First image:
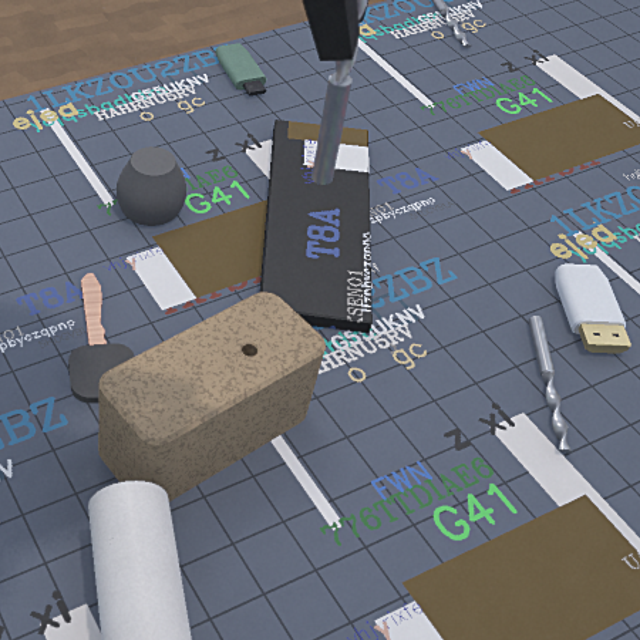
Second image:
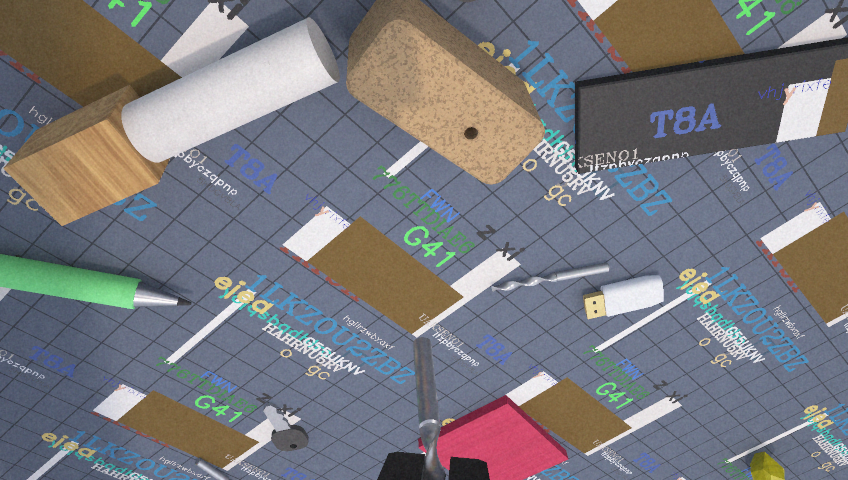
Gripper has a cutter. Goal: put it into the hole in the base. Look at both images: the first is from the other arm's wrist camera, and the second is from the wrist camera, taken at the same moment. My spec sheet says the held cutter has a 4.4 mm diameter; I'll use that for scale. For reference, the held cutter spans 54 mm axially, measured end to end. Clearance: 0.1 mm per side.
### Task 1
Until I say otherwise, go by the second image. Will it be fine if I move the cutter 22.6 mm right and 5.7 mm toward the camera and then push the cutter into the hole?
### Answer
Not yet. Tilt the cutter's back end 2 deg away from the camera, pivoting on its leading end. Then make that move, and slide it straight in.

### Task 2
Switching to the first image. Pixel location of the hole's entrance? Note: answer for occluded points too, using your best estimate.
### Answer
[249, 349]

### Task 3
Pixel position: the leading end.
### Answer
[321, 179]

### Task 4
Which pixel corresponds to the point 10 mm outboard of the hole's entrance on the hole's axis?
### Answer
[254, 326]

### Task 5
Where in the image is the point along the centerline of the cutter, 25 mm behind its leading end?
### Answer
[341, 74]

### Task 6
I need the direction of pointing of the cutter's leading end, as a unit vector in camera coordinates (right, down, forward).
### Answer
[0.02, 0.67, 0.74]

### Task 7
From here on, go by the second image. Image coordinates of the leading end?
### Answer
[421, 342]

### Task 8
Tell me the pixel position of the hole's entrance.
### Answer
[471, 134]

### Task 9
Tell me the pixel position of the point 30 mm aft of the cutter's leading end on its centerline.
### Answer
[432, 452]

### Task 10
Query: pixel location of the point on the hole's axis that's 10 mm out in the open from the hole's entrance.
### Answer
[475, 149]

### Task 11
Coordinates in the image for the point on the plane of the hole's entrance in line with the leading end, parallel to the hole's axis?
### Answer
[406, 160]

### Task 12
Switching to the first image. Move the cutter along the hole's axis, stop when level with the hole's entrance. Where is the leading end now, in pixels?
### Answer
[266, 415]

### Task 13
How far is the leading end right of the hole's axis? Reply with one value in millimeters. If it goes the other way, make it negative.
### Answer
8.3
